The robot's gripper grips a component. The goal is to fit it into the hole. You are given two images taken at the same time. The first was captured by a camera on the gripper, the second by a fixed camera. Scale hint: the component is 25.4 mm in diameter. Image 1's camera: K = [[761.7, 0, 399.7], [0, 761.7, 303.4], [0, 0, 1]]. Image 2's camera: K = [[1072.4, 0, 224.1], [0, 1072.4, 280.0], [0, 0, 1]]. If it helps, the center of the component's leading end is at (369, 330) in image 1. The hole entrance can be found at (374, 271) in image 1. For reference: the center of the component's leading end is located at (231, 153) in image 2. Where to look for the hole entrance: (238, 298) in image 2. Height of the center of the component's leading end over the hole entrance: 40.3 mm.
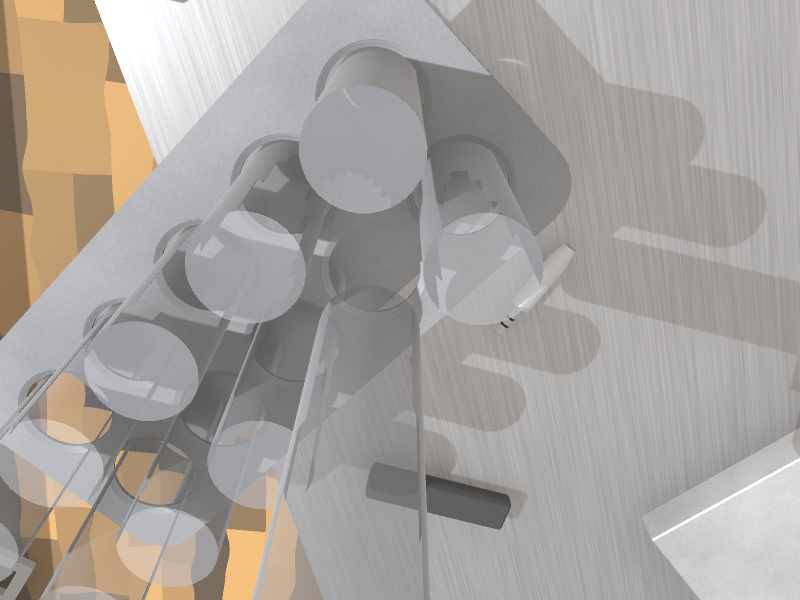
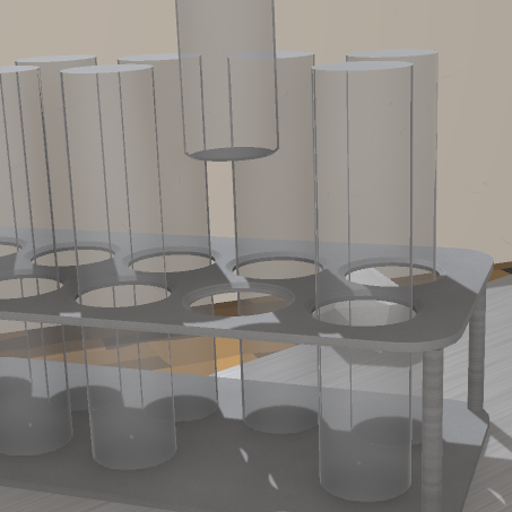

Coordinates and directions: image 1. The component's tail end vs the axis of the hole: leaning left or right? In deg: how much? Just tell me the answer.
0.4 deg left
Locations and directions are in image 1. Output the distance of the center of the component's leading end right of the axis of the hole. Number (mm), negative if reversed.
0
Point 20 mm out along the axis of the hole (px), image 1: (372, 297)
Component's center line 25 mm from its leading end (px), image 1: (364, 379)
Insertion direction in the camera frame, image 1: [0.00, -0.40, 0.91]
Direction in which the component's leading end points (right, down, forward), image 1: [0.01, -0.41, 0.91]
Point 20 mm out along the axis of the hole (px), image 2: (235, 228)
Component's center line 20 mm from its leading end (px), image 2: (228, 77)
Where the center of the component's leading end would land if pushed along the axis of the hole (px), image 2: (238, 298)
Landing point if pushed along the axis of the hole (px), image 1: (374, 271)
